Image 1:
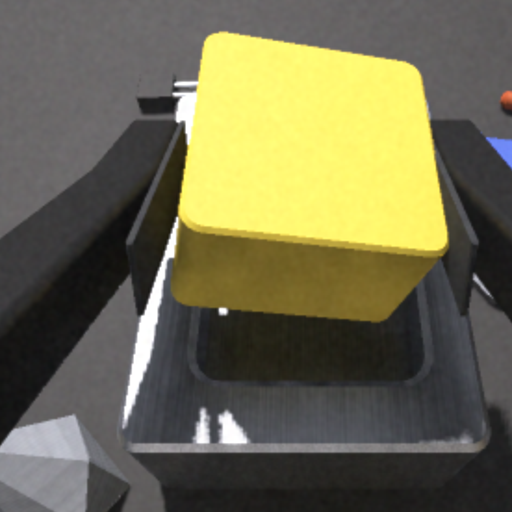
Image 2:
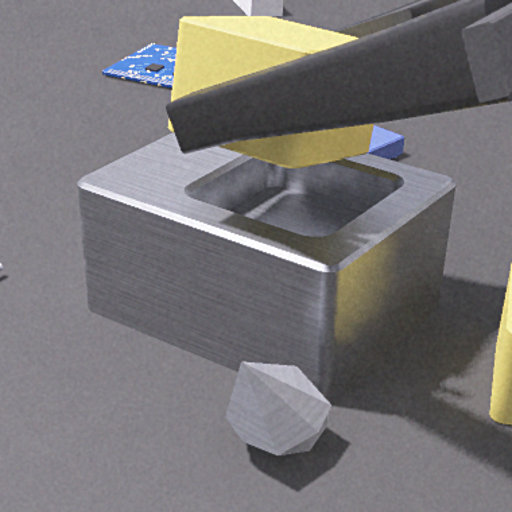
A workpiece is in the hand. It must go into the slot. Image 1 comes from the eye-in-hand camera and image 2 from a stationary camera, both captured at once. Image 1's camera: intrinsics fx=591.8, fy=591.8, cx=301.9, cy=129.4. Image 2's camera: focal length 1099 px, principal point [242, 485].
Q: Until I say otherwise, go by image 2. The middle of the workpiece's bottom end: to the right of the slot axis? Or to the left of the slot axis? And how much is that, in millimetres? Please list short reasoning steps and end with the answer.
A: Lower end at [269, 142], slot at [295, 185]
Gap along the axis ≈ 12.6 mm
Pushed straight in, it lands at [268, 186]
Its miss has a component of 26.6 px left
Scale that way ≈ 3.61 px/mm
Offset = 26.6 / 3.61 = 7.4 mm
Final answer: Left, 7.4 mm
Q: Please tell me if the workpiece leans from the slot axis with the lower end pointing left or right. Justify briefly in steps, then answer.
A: Lower end at [269, 142]
20 mm back along its center line: [282, 64]
If it were straight, that would be at [272, 66]
The difference has a component of 9.6 px right
At about 3.85 px/mm, that's 9.6 / 3.85 = 2.5 mm
Its rear end leans asin(2.5 / 20) = 7° that way, so its lower end points left
Final answer: Left
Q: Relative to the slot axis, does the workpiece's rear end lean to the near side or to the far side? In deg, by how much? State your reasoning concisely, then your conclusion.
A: If it were straight, the workpiece would be seen about 68° from end-on
It's seen about 78° from end-on
Its rear end leans 78 - 68 = 10° to the far side, so its lower end points to the near side
Final answer: Far side, 10°
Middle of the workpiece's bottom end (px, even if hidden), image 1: [286, 215]
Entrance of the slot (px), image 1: [309, 269]
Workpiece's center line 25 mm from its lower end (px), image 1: [314, 141]
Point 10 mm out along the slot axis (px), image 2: [296, 150]
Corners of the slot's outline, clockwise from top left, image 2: [181, 191], [274, 140], [406, 179], [320, 237]
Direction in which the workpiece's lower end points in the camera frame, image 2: [-0.15, 0.86, 0.49]
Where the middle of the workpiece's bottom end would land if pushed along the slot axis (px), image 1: [287, 245]
